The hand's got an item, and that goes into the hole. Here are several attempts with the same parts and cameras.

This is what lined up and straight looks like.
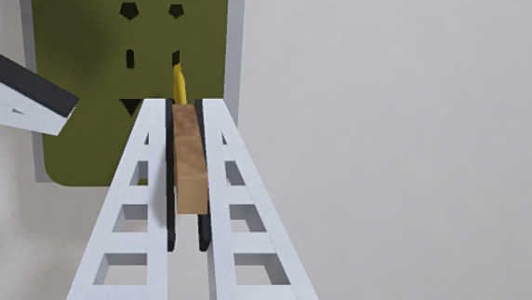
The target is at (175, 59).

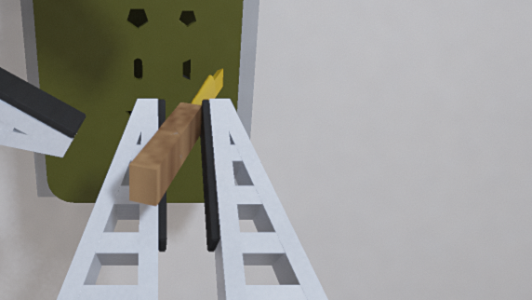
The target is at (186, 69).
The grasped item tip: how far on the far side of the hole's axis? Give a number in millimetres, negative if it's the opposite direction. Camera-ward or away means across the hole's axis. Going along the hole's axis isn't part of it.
3.4

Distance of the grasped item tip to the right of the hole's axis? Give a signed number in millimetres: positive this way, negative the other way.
8.9

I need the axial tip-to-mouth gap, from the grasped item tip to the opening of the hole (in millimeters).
4.1

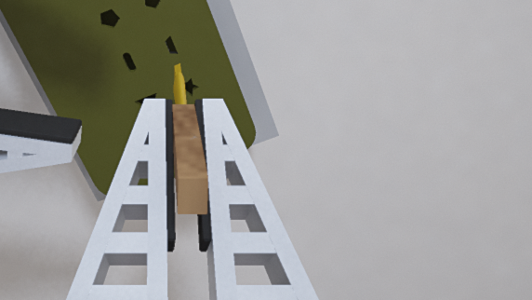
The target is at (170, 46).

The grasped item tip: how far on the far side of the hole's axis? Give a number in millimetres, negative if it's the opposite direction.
3.4

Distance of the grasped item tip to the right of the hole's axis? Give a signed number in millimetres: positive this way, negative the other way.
0.6

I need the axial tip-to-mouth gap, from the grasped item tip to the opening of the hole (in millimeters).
14.0

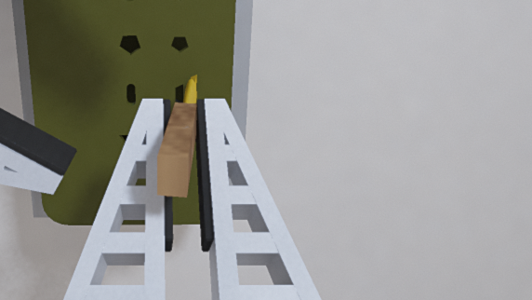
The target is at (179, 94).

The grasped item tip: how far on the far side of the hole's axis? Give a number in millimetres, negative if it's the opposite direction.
-3.3

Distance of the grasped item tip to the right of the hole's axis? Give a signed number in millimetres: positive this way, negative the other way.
4.7

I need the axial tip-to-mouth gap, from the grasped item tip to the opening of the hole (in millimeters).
1.6

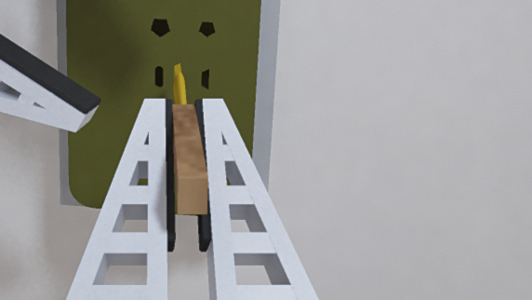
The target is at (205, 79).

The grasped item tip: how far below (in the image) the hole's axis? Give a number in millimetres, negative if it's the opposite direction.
-4.1

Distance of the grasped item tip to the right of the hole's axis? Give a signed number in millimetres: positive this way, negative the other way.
-8.2

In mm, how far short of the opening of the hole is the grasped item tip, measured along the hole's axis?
Hard to tell from nearly end-on: about 5 to 20 mm. A look from the side would settle it.

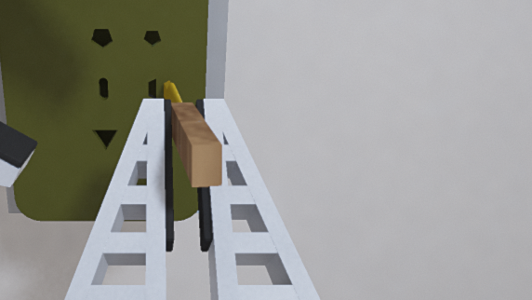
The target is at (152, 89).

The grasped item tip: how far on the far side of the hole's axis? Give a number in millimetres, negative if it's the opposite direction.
0.0

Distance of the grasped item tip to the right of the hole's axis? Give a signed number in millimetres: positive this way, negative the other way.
4.2

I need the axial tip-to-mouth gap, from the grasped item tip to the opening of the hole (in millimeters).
0.7
